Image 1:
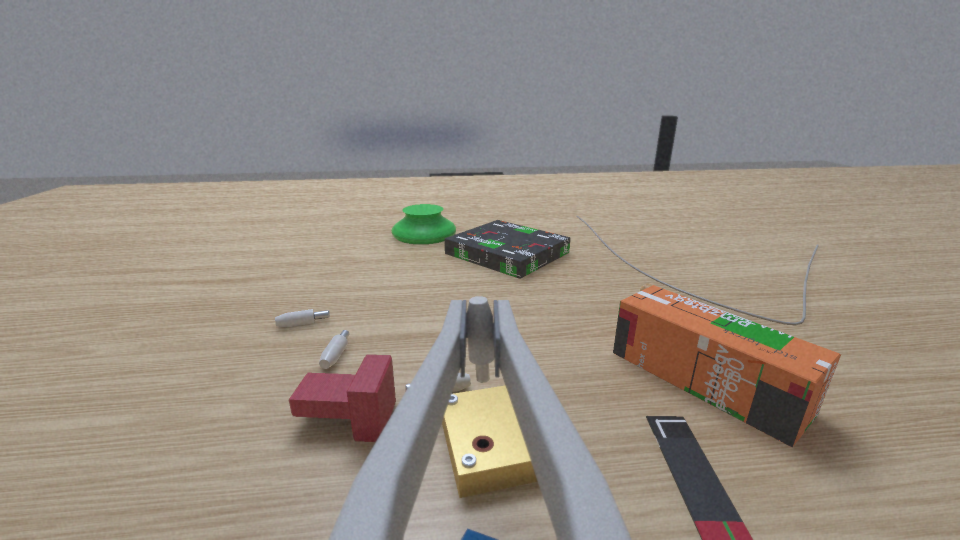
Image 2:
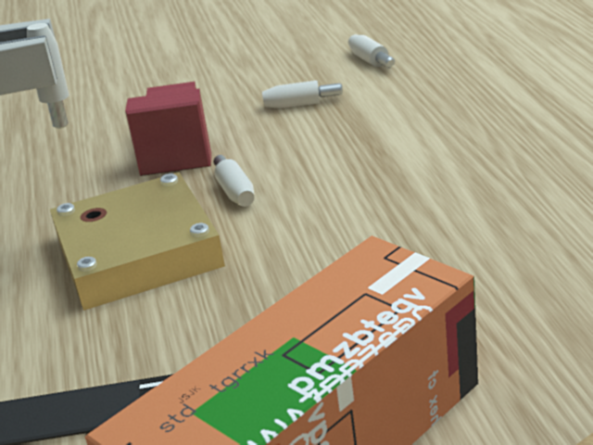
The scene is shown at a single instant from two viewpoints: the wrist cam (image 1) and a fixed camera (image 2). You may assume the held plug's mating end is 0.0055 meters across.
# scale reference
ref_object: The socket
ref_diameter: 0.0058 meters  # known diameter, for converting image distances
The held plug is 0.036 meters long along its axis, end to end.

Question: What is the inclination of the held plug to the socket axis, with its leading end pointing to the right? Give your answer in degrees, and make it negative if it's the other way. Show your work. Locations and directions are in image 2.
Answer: Leading end at (60, 126)
30 mm back along its center line: (41, 44)
If it were straight, that would be at (39, 46)
The difference has a component of 2.6 px to the right
At about 3.03 px/mm, that's 2.6 / 3.03 = 0.9 mm
Its rear end leans asin(0.9 / 30) = 2° that way, so its leading end points to the left
So: -2
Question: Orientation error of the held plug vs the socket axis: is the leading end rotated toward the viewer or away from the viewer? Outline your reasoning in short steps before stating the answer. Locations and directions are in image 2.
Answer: If it were straight, the held plug would be seen about 66° from end-on
It's seen about 69° from end-on
Its rear end leans 69 - 66 = 3° away from the viewer, so its leading end points toward the viewer
So: toward
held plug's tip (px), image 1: (483, 380)
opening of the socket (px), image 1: (482, 443)
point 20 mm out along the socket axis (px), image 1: (483, 408)
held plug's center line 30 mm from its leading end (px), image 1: (479, 315)
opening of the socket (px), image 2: (93, 214)
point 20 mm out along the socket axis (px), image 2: (81, 167)
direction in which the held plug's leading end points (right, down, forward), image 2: [0.11, 0.87, 0.47]
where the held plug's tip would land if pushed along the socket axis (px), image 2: (85, 216)
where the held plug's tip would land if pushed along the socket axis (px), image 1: (482, 449)
